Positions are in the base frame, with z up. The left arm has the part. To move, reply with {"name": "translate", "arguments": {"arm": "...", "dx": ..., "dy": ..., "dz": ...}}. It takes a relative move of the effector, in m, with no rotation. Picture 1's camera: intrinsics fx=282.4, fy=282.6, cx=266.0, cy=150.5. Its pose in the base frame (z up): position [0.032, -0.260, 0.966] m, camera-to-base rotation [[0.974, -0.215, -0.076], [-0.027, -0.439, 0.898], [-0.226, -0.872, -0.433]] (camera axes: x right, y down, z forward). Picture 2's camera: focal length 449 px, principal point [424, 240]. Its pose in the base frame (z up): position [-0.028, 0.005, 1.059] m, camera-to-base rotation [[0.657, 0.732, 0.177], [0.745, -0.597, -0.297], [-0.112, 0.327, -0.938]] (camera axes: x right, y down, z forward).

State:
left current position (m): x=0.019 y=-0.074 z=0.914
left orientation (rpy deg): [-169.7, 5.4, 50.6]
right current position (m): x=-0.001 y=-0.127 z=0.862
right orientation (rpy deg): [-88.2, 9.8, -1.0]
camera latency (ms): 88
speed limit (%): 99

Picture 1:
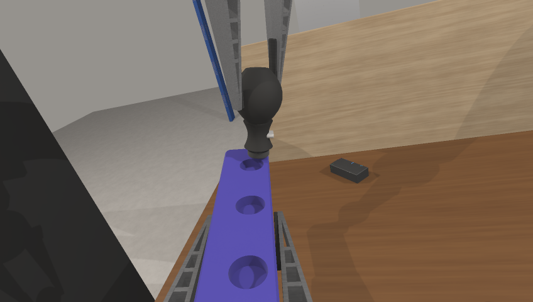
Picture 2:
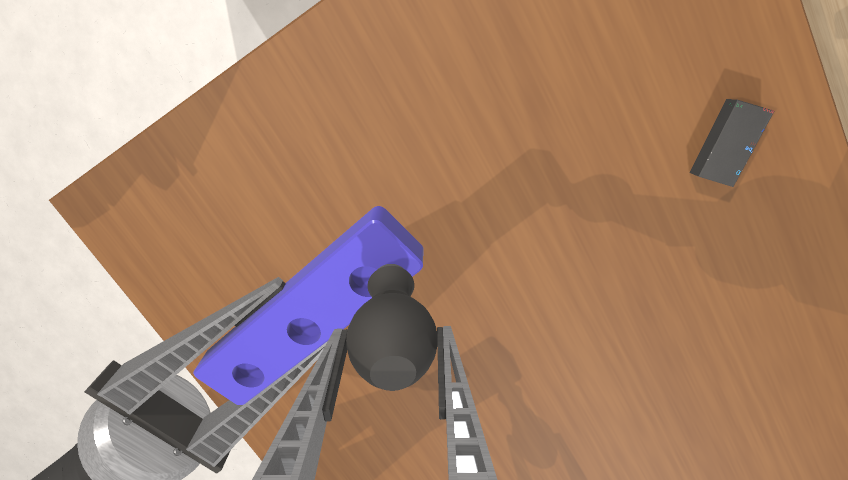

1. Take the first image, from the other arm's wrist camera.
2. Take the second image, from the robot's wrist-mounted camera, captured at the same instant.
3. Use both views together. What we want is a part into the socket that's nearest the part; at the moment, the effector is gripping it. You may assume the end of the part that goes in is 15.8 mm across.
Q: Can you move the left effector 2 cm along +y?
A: {"name": "translate", "arguments": {"arm": "left", "dx": 0.000, "dy": 0.020, "dz": 0.000}}
